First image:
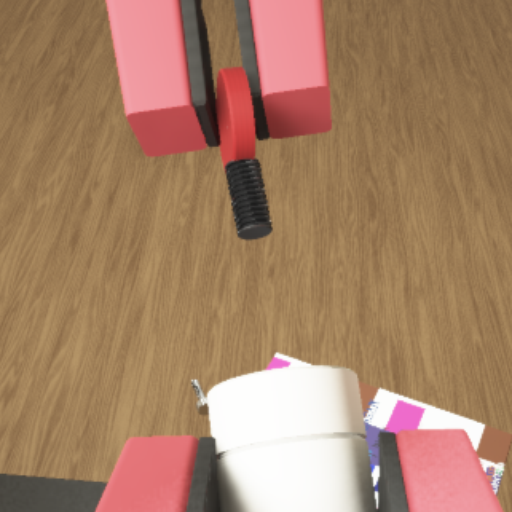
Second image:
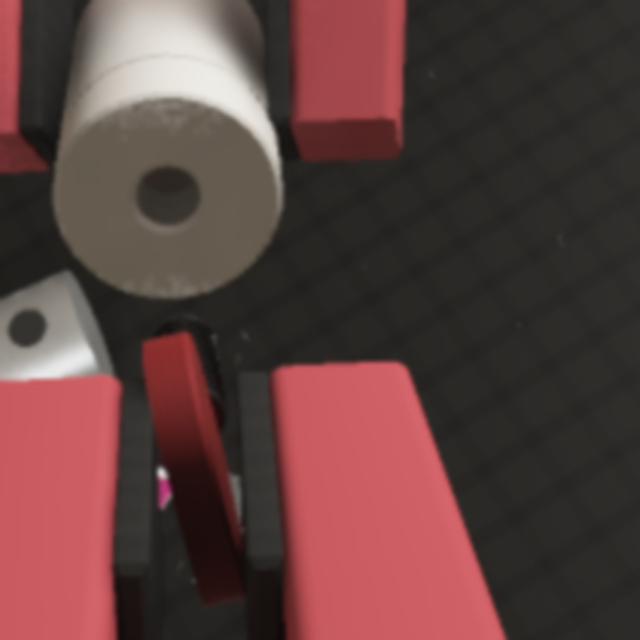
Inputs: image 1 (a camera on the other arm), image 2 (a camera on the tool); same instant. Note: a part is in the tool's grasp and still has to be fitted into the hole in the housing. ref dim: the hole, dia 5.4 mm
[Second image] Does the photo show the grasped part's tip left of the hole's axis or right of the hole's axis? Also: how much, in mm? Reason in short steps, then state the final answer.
Tip at [182, 343], hole at [168, 199]
Gap along the axis ≈ 21.2 mm
Pushed straight in, it lands at [181, 216]
Its miss has a component of 13.6 px right
Scale that way ≈ 12.03 px/mm
Offset = 13.6 / 12.03 = 1.1 mm
Answer: right, 1.1 mm
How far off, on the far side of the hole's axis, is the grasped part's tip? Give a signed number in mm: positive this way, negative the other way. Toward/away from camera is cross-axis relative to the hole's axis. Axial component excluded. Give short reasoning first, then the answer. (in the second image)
The second image: tip at [182, 343], hole at [168, 199]
The first image: tip at [255, 233], hole at [282, 383]
Let g be the gap along the axis, d the offset away from the second image's camera, and s the offset to the right in the second image
s ≈ 1.1 mm
In the second image it looks 10.5 mm out along the axis: 0.43 g + 0.9 d - 0.01 s = 10.5
In the first image it looks 20.4 mm out along the axis: 0.98 g - 0.2 d - 0.02 s = 20.4
Solving: g = 21.2 mm, d = 1.6 mm
Answer: 1.6
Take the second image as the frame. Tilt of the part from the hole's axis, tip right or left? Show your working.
Tip at [182, 343]
20 mm back along its center line: [201, 502]
If it were straight, that would be at [183, 502]
The difference has a component of 18.4 px right
At about 15.95 px/mm, that's 18.4 / 15.95 = 1.2 mm
Its rear end leans asin(1.2 / 20) = 3° that way, so its tip points left
Answer: left
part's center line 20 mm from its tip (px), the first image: [229, 101]
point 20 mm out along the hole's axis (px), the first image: [263, 236]
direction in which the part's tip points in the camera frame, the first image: [0.20, 0.94, -0.27]
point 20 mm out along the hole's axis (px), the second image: [167, 316]
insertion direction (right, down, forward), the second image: [-0.04, -0.37, 0.93]
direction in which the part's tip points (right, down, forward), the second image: [-0.10, -0.37, 0.92]
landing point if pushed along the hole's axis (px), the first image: [275, 387]
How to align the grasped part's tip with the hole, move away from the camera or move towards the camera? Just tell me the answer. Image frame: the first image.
towards
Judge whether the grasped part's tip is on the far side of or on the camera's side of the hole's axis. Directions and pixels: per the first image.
far side
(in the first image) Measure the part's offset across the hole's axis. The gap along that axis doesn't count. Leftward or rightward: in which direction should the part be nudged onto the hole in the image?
Rightward
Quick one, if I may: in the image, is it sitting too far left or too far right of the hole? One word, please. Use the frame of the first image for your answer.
left
